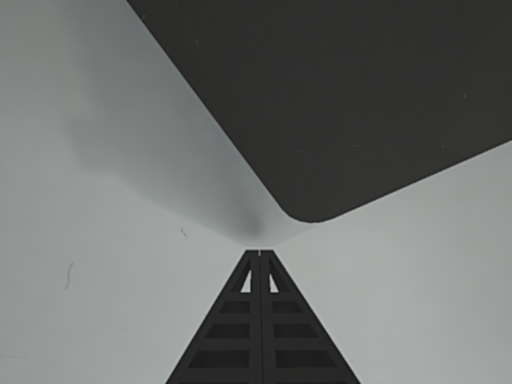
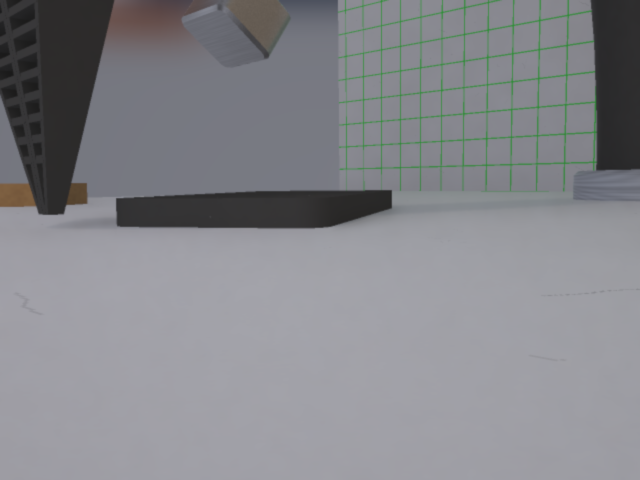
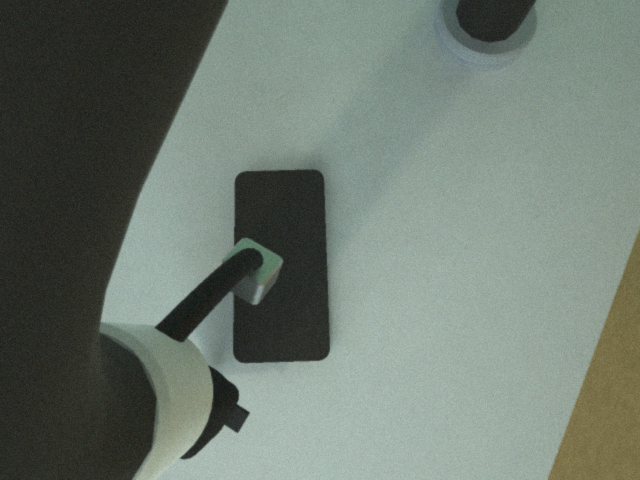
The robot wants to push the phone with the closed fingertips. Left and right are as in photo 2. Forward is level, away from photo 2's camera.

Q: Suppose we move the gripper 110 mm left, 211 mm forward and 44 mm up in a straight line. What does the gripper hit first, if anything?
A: Nothing
